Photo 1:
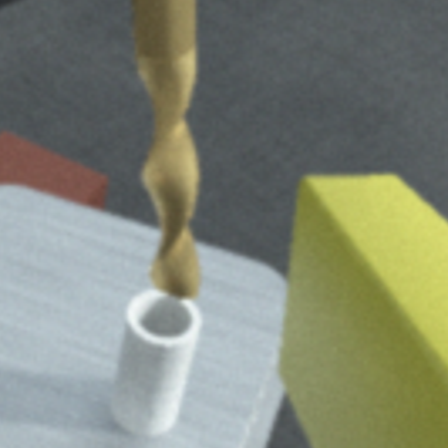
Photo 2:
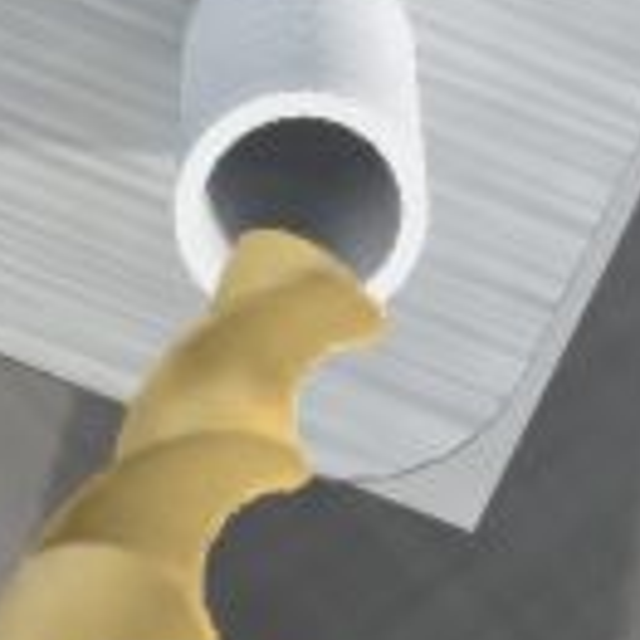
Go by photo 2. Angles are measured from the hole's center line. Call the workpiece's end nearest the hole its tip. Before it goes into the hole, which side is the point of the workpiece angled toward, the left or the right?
It's angled toward the right.

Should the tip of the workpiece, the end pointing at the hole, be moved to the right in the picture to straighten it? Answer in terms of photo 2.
No

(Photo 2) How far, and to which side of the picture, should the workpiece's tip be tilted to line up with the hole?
10° to the left

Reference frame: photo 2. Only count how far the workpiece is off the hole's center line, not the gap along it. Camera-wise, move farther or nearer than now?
Nearer

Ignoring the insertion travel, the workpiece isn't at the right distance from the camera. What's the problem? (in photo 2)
It's too far from the camera.

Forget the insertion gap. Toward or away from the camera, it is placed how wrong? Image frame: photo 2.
Too far away from the camera

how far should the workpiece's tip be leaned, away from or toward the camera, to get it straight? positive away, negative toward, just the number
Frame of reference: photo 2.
-4°

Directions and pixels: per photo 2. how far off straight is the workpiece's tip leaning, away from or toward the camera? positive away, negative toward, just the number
+4°
